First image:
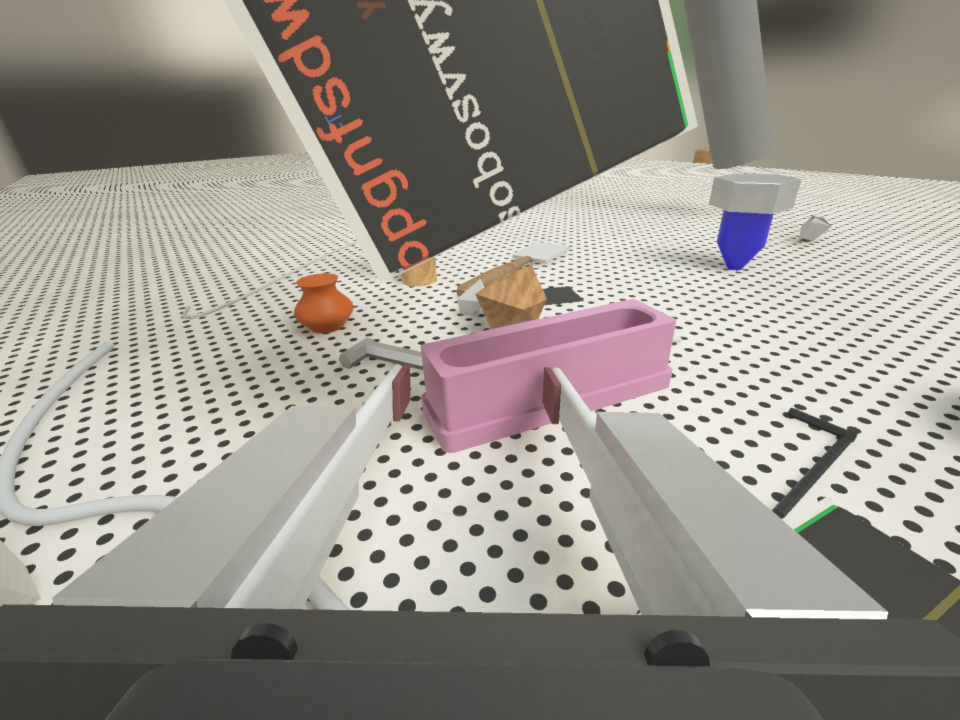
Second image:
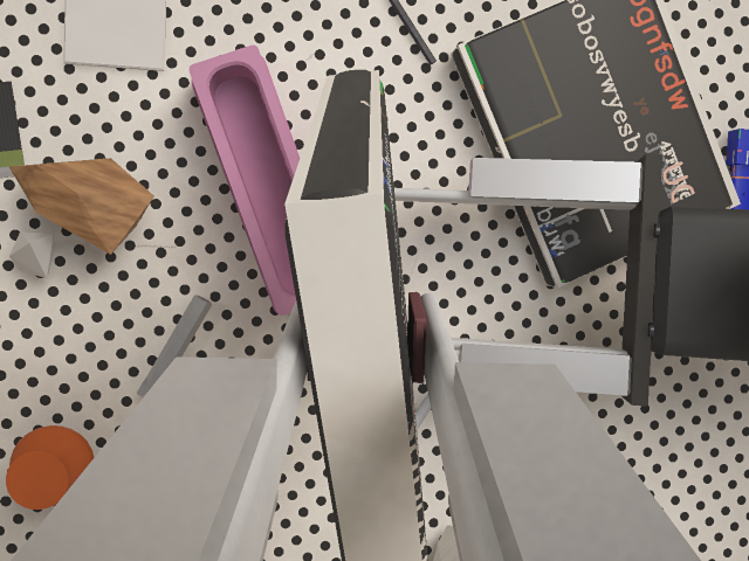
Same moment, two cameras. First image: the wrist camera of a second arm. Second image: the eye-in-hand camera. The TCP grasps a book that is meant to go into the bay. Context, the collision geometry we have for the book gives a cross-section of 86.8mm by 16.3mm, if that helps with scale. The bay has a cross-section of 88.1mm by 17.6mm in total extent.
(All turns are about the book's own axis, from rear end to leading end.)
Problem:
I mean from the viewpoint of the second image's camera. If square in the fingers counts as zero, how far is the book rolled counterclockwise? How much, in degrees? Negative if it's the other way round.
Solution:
7
